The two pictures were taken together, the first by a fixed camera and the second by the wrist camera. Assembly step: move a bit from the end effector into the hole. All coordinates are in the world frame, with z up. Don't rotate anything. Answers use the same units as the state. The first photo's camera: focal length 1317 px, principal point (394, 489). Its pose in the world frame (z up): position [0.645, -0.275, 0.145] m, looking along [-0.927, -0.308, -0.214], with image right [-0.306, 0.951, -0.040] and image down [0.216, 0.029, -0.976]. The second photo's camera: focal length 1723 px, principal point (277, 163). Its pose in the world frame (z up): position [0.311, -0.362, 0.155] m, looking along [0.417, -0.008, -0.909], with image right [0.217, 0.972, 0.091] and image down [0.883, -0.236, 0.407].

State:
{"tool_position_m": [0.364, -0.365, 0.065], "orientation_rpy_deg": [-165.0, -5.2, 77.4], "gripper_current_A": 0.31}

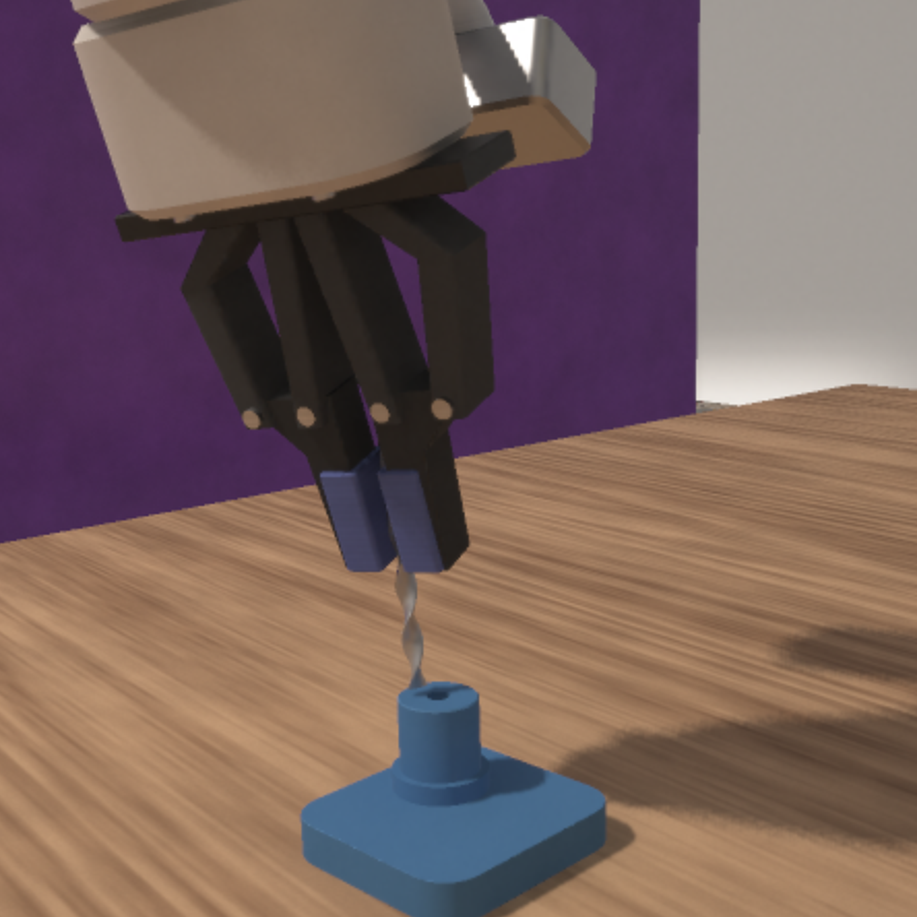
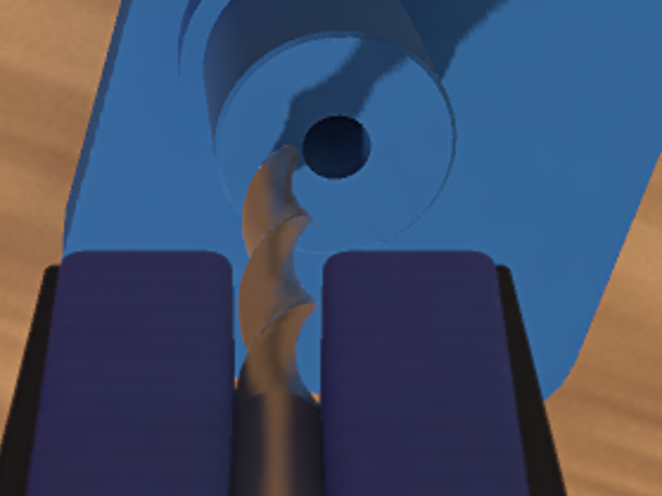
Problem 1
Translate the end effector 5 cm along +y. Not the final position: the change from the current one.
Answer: [0.000, 0.050, 0.000]
